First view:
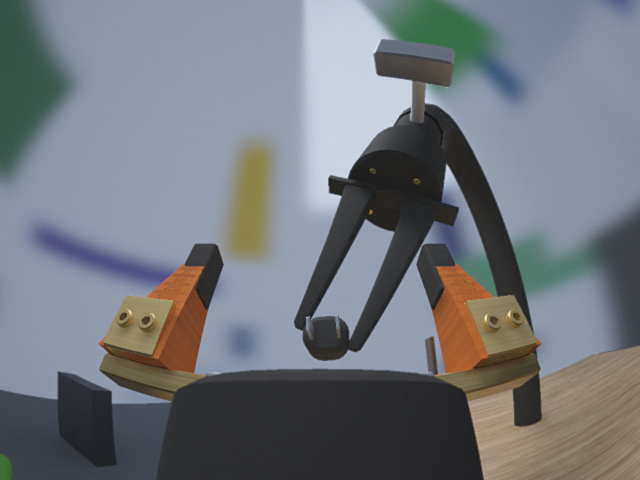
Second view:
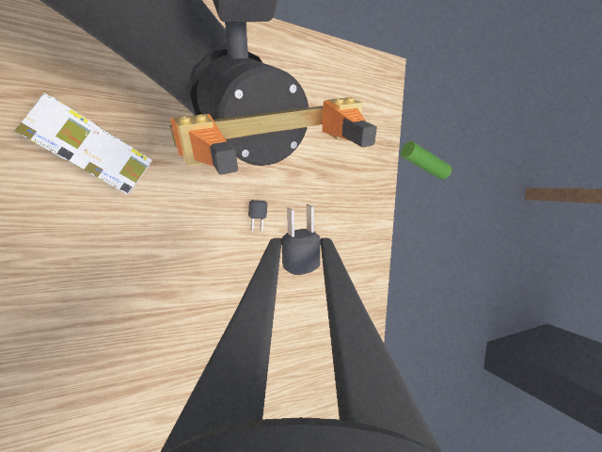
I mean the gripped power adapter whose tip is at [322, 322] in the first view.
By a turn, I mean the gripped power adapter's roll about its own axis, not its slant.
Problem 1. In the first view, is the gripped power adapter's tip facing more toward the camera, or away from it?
toward
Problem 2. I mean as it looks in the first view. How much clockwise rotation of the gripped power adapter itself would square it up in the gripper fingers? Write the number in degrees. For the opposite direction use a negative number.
27
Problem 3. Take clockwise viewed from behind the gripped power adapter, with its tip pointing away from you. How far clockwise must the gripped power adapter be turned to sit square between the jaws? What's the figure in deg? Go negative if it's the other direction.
-27
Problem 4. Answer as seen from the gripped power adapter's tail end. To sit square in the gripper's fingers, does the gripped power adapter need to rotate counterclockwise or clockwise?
counterclockwise
